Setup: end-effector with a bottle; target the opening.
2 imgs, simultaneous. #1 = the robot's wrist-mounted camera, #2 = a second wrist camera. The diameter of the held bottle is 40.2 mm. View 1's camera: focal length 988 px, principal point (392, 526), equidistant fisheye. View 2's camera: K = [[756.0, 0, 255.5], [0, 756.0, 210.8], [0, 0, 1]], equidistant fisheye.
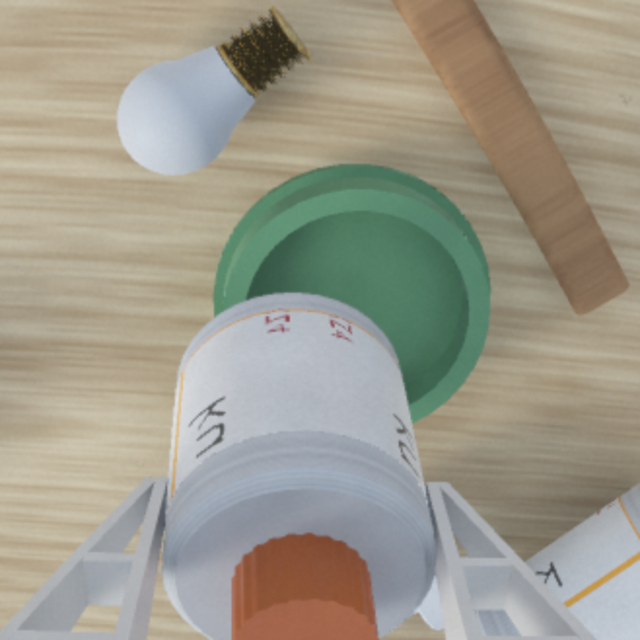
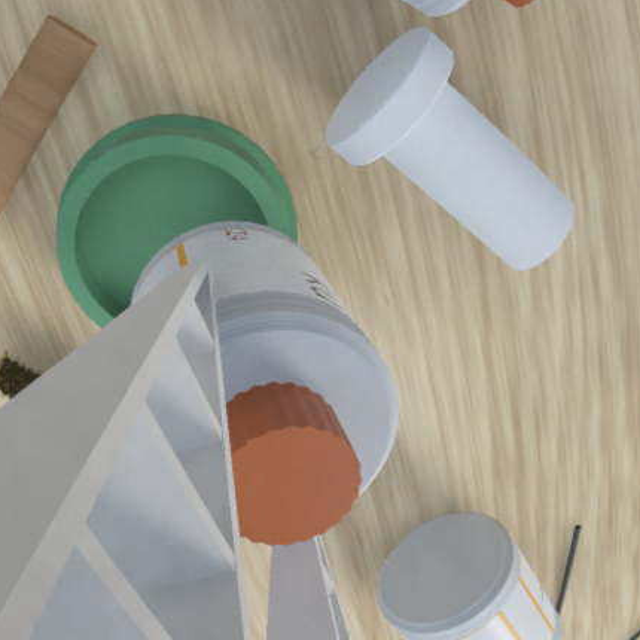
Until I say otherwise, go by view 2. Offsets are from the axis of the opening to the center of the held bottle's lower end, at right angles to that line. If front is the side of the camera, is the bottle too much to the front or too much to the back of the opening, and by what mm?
Too much to the back, 7.2 mm.
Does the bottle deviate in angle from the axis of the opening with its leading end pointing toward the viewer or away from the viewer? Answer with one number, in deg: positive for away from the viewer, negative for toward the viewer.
5
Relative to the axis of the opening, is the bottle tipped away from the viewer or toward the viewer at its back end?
toward
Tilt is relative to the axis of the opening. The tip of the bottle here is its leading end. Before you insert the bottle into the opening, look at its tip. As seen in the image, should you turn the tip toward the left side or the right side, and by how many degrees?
The right side, 8 degrees
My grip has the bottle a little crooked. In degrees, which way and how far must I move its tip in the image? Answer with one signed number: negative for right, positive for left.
-8°
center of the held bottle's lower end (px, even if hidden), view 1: (288, 383)
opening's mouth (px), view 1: (357, 319)
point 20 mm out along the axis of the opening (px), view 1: (368, 364)
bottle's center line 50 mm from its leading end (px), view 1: (301, 590)
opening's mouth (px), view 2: (171, 251)
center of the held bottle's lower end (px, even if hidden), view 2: (228, 312)
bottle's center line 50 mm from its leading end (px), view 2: (274, 447)
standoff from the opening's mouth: 10.6 mm
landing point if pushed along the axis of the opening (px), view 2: (229, 290)
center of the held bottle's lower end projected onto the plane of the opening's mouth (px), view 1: (287, 358)
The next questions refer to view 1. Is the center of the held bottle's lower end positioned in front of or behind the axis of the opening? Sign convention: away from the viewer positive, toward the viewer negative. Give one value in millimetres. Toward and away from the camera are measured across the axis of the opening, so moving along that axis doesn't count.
5.8
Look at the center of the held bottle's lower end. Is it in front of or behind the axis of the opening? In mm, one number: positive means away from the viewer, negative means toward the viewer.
5.8
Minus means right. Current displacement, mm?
14.1 mm
